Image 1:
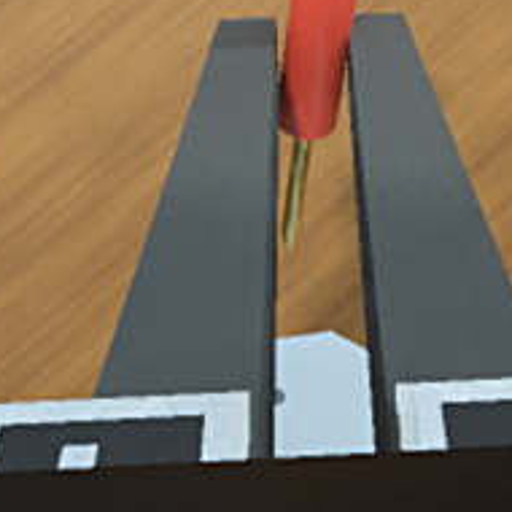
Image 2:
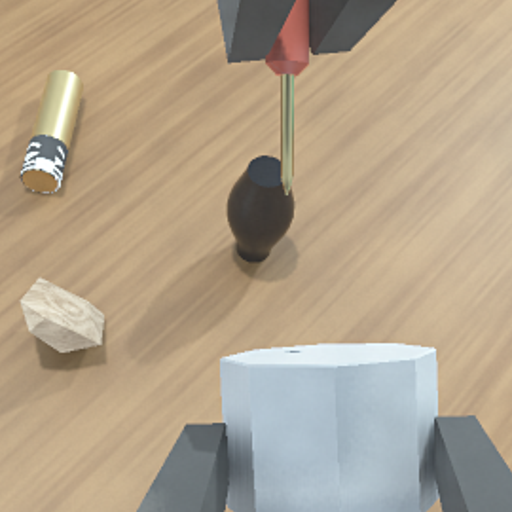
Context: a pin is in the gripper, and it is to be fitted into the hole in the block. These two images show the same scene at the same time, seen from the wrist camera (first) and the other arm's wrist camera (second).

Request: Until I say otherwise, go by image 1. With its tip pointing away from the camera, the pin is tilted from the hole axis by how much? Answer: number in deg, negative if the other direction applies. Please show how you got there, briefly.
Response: Tip at (287, 248)
30 mm back along its center line: (314, 59)
If it were straight, that would be at (304, 48)
The difference has a component of 9.6 px towards the camera
At about 5.16 px/mm, that's 9.6 / 5.16 = 1.9 mm
Its rear end leans asin(1.9 / 30) = 4° that way, so its tip points away from the camera
Answer: +4

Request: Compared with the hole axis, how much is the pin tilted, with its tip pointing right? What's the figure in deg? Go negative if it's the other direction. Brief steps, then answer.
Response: Tip at (287, 248)
30 mm back along its center line: (314, 59)
If it were straight, that would be at (304, 48)
The difference has a component of 10.8 px right
At about 8.92 px/mm, that's 10.8 / 8.92 = 1.2 mm
Its rear end leans asin(1.2 / 30) = 2° that way, so its tip points left
Answer: -2
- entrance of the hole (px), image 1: (274, 396)
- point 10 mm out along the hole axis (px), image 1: (279, 342)
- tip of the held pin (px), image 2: (286, 195)
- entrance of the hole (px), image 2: (293, 351)
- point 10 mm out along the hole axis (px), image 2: (290, 292)
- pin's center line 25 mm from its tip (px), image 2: (287, 40)
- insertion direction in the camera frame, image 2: [0.04, 1.00, 0.08]
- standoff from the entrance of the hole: 26.2 mm
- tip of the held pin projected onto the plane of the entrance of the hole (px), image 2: (293, 352)
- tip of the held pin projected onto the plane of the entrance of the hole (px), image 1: (274, 397)

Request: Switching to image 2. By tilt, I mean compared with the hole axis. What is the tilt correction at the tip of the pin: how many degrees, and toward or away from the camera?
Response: 3° toward the camera

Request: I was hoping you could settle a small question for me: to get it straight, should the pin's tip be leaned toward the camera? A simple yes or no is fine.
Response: Yes
